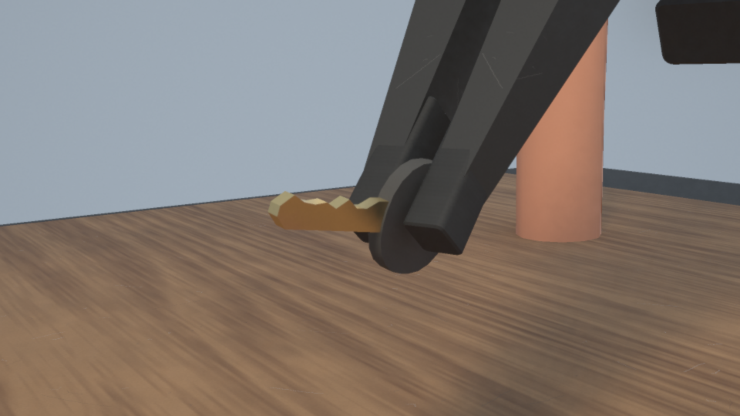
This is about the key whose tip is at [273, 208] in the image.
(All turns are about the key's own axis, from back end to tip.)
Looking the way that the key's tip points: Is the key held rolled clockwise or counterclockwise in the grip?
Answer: counterclockwise
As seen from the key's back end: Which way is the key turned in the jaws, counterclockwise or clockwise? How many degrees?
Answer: 14° counterclockwise
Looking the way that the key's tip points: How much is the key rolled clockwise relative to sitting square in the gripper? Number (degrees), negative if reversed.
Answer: -14
